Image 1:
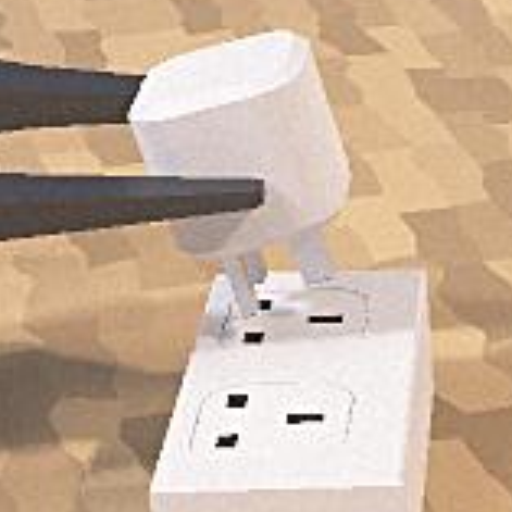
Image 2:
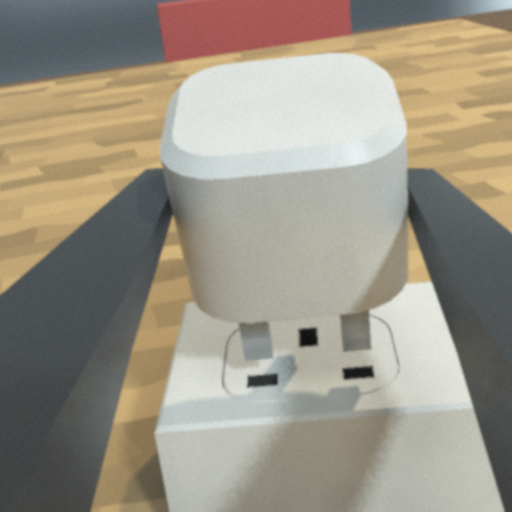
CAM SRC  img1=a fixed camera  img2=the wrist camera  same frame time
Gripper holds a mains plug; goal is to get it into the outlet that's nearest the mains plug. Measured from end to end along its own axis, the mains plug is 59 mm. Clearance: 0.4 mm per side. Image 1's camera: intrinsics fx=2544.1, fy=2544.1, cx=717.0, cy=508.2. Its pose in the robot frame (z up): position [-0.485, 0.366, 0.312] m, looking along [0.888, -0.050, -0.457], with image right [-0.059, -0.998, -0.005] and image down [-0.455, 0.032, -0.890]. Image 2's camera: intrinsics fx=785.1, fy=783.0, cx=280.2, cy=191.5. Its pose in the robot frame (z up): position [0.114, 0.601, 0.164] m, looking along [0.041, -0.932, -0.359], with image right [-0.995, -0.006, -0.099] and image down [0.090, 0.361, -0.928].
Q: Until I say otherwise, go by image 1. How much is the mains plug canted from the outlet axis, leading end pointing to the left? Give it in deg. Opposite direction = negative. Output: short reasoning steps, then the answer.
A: Leading end at [292, 286]
50 mm back along its center line: [228, 102]
If it were straight, that would be at [275, 96]
The difference has a component of 47.5 px to the left
At about 4.16 px/mm, that's 47.5 / 4.16 = 11.4 mm
Its upper end leans asin(11.4 / 50) = 13° that way, so its leading end points to the right
=> -13
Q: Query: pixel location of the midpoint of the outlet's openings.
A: [295, 320]
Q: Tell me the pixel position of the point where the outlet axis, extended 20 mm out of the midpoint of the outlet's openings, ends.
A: [289, 246]
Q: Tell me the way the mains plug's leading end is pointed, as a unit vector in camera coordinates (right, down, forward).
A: [0.24, 0.86, 0.45]
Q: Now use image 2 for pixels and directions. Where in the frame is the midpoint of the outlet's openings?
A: [309, 353]
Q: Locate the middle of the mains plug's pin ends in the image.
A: [305, 320]
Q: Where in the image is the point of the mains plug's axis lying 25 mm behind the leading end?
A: [295, 237]
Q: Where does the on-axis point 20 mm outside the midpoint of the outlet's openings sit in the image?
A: [301, 280]
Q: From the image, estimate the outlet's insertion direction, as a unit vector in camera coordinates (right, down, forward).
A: [0.10, 0.93, 0.36]
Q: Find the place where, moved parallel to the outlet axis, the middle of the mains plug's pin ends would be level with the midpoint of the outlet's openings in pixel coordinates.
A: [309, 354]
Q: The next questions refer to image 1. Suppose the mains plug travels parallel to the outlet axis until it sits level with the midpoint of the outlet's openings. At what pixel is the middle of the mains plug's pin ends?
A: [295, 320]
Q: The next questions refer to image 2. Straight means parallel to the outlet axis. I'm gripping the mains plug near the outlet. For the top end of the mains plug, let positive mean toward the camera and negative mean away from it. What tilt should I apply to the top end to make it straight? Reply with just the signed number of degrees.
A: -13
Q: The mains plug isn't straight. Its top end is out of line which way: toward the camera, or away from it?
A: toward
